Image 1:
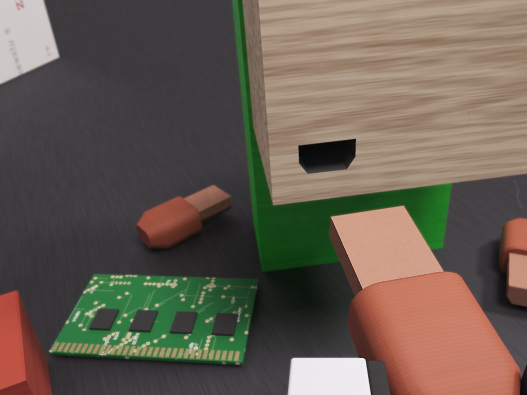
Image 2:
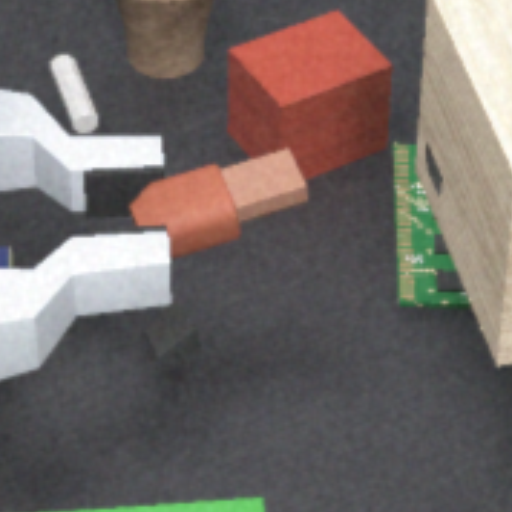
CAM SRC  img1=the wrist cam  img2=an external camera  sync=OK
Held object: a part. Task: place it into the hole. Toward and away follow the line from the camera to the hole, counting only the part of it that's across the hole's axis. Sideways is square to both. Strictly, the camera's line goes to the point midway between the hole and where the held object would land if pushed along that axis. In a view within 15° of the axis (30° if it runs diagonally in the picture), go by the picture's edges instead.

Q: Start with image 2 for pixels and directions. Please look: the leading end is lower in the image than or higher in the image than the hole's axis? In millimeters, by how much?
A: higher, 2.8 mm

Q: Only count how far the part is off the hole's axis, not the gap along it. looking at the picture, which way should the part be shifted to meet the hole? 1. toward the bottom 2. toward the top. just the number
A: 1

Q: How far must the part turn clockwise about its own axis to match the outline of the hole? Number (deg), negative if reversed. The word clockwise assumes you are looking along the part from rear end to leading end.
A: -2

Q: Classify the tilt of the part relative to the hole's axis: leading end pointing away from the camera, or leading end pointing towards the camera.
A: towards

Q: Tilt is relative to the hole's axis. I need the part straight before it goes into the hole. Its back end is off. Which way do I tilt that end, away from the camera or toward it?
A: Toward the camera.

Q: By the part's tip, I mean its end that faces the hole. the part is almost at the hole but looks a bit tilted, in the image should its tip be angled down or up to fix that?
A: its tip should be angled down.

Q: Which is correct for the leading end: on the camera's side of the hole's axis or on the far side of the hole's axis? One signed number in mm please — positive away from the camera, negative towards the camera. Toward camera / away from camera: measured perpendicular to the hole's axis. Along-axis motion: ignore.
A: -1.8
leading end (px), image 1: (364, 226)
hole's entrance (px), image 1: (327, 157)
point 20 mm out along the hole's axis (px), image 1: (349, 202)
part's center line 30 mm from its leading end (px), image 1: (438, 372)
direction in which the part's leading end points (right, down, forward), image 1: [-0.20, -0.64, 0.75]
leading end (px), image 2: (299, 178)
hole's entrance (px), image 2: (433, 171)
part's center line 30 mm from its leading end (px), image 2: (178, 216)
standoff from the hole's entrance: 32.9 mm
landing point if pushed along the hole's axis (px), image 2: (433, 159)
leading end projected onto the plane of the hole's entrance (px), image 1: (324, 144)

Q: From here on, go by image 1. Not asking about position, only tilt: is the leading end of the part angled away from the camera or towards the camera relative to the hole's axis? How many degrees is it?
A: towards, 9 deg

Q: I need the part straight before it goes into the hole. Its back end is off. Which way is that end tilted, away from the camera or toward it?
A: Away from the camera.
